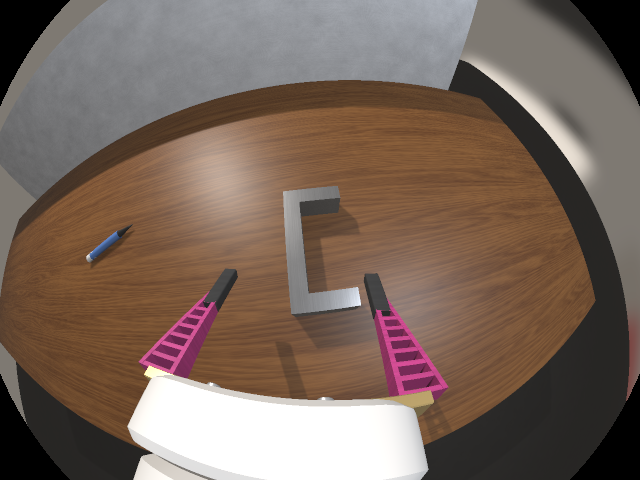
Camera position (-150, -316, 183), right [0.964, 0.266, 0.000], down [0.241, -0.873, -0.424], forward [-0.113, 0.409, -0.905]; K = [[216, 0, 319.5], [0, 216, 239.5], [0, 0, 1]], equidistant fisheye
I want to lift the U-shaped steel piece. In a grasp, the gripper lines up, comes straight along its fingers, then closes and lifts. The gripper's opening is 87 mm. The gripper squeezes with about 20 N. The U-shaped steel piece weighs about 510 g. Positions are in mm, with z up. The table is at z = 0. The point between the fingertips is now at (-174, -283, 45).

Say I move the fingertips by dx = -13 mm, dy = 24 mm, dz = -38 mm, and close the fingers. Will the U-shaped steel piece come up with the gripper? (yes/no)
yes
